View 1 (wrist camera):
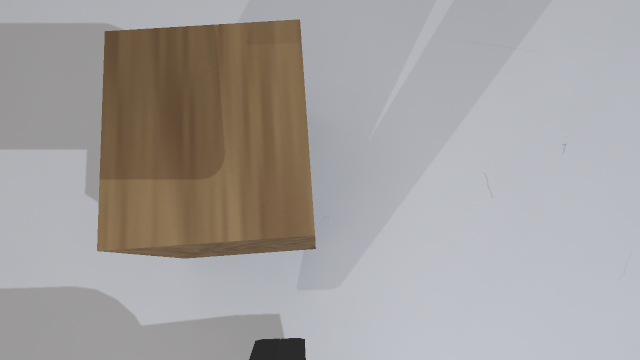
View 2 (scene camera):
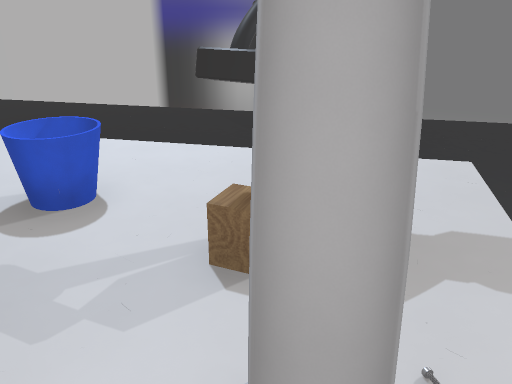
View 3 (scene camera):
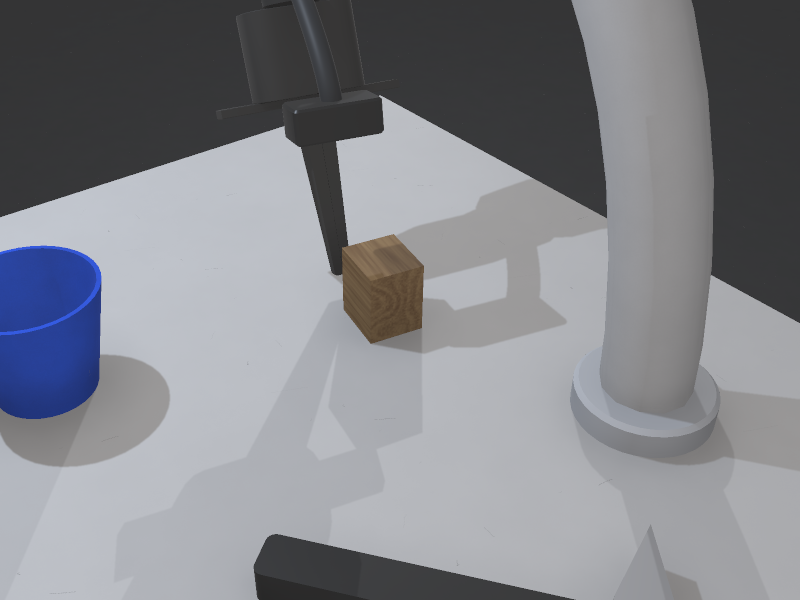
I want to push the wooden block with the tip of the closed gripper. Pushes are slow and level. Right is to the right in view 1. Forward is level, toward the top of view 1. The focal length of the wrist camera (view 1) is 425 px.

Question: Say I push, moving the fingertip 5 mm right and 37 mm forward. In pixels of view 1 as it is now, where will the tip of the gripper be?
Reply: [301, 210]

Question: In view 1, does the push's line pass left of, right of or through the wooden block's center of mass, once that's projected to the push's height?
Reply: Right of it

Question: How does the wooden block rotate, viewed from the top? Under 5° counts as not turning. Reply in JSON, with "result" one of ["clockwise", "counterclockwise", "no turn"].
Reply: {"result": "counterclockwise"}
